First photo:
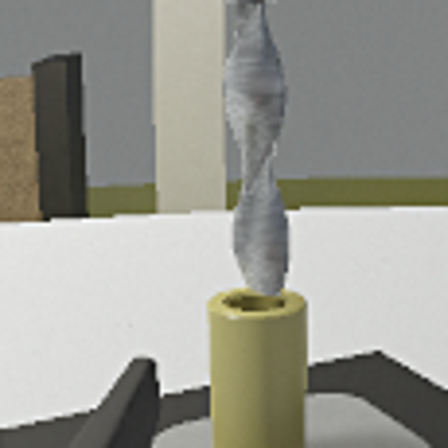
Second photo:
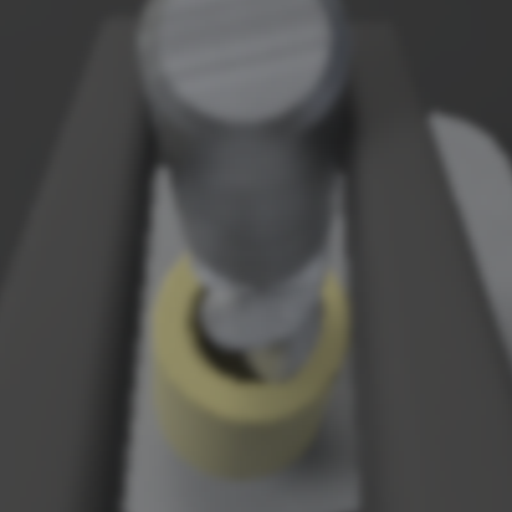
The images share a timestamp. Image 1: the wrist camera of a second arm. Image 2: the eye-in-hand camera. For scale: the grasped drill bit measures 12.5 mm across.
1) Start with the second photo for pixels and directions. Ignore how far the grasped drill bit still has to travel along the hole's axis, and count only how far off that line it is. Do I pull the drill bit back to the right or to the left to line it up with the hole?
left

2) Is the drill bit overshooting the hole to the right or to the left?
right

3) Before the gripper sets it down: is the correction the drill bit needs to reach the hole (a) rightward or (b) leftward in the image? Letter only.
b

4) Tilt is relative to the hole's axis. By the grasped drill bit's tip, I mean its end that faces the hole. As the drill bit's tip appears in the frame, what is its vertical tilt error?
Tip tilted up

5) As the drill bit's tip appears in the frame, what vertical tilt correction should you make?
Tip tilted down

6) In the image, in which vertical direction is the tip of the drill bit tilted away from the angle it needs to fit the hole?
Up

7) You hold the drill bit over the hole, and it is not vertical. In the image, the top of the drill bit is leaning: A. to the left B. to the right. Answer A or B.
A

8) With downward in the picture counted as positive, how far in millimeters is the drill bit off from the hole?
+1.3 mm

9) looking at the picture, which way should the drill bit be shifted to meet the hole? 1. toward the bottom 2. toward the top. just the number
2

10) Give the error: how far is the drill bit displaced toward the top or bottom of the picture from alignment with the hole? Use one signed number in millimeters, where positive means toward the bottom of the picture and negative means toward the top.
+1.3 mm
